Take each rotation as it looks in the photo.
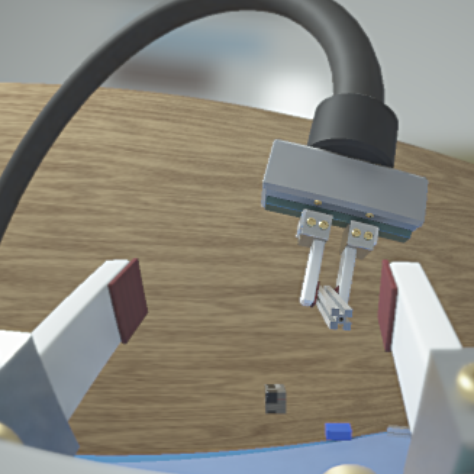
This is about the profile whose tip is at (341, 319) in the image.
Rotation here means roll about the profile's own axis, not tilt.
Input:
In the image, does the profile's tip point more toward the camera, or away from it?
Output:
Toward
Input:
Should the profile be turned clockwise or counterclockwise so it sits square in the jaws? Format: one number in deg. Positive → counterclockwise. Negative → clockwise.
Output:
-7.9
